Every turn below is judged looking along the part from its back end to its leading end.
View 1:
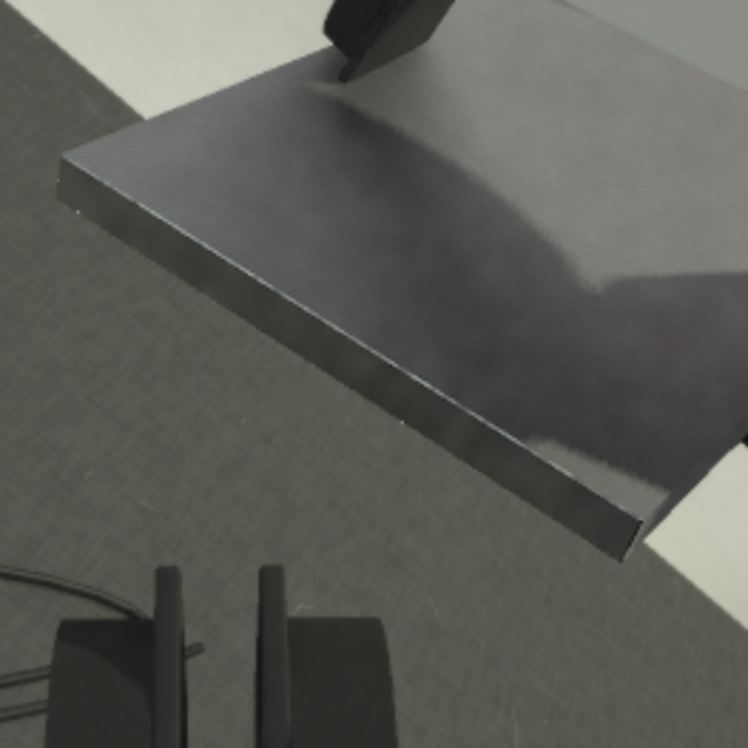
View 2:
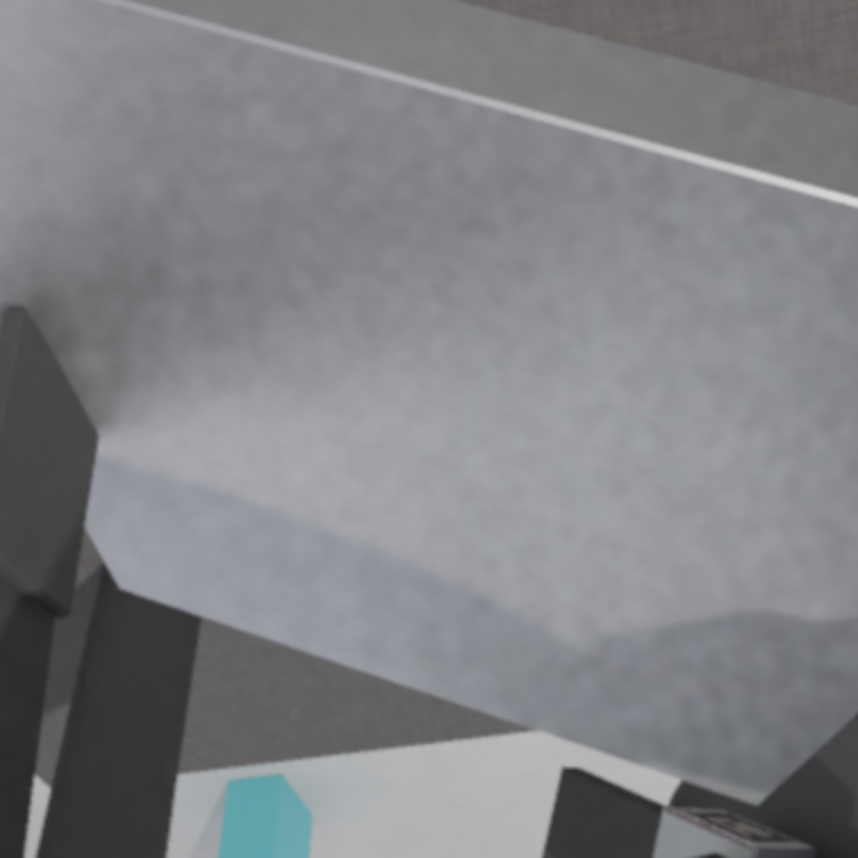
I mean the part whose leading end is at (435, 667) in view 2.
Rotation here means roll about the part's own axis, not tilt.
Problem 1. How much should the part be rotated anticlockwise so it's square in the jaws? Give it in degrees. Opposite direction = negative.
18
